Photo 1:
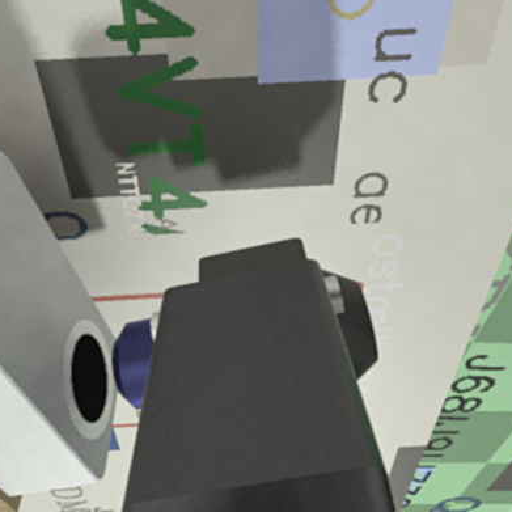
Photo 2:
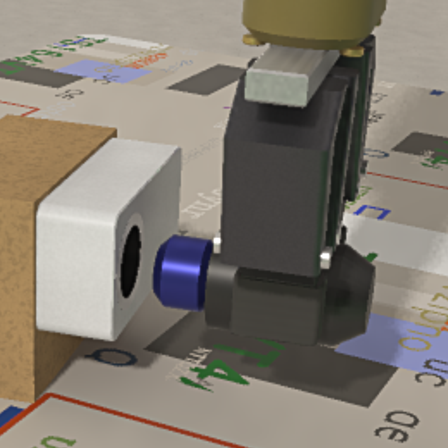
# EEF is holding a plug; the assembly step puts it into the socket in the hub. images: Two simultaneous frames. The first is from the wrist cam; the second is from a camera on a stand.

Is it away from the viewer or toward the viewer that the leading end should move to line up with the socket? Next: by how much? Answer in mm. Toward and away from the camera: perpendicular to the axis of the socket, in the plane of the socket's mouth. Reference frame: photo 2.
0.4 mm toward
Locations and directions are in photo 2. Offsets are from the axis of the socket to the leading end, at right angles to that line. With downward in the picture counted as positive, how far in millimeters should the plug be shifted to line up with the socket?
-0.8 mm
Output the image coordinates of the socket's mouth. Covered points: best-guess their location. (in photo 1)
[90, 376]
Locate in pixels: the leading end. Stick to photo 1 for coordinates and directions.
[123, 366]
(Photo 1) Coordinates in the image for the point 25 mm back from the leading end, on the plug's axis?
[240, 344]
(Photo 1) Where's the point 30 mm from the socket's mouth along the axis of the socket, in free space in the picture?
[230, 350]
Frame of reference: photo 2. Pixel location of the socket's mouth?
[130, 261]
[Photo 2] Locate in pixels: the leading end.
[159, 269]
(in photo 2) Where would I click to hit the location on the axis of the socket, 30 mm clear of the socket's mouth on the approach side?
[253, 279]
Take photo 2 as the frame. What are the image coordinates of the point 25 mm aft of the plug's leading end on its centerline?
[262, 284]
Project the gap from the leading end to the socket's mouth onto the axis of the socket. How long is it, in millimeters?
7.1 mm
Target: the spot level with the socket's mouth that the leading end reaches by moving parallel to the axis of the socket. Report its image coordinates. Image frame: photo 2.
[130, 265]
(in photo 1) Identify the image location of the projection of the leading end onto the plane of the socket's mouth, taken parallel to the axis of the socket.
[91, 372]
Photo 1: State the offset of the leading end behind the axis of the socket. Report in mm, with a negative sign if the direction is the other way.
0.5
